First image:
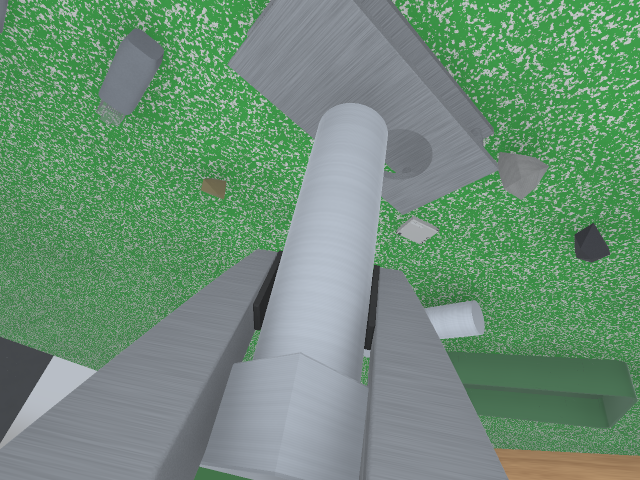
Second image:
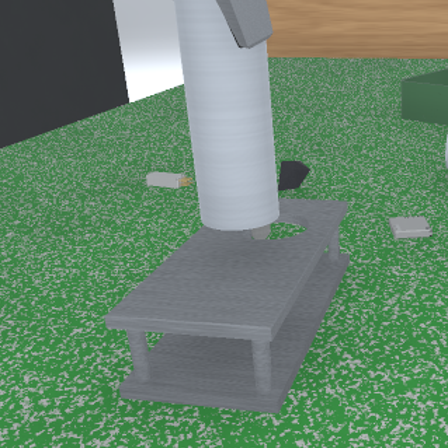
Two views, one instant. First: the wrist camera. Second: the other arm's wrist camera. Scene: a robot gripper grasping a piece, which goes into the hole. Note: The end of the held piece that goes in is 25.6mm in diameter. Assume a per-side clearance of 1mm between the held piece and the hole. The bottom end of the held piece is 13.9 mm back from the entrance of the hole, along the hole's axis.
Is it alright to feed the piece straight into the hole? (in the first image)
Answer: Not yet. Move the piece 19.2 mm right and 19.7 mm farther from the camera. Then guide it straight in.
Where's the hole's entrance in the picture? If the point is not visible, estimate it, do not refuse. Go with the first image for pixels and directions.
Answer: (398, 156)
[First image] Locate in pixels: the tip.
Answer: (352, 133)
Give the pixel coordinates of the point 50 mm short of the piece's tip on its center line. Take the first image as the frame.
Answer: (331, 243)
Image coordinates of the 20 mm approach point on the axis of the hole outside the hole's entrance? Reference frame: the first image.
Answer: (395, 190)
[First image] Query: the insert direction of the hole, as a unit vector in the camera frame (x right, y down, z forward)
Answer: [0.19, -0.80, 0.58]
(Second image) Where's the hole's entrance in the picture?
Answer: (273, 225)
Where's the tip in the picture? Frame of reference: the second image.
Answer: (240, 216)
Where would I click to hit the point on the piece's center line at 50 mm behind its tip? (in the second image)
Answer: (225, 61)
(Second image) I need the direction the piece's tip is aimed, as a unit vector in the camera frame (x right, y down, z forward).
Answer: [0.02, 0.92, 0.39]
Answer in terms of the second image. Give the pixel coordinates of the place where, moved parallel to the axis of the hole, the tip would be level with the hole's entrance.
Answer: (244, 254)
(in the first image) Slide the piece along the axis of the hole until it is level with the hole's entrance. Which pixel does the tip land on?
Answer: (357, 111)
